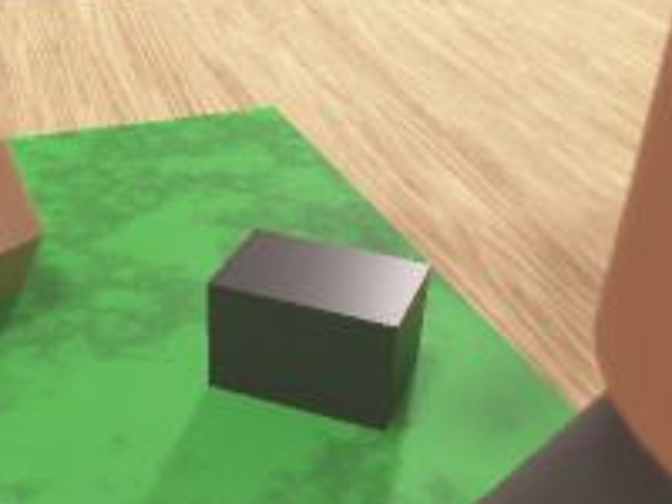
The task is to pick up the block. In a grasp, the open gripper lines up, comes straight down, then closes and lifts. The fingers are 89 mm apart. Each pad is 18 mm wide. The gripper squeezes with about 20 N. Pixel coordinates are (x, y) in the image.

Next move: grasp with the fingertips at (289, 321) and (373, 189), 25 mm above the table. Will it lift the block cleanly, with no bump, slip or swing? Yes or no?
No
